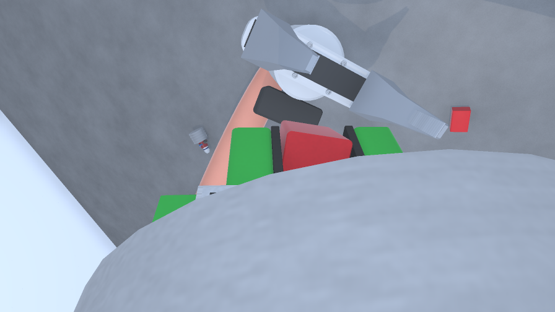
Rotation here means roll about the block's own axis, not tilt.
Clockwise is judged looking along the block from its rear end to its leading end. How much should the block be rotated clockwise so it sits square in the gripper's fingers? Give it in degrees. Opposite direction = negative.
-9
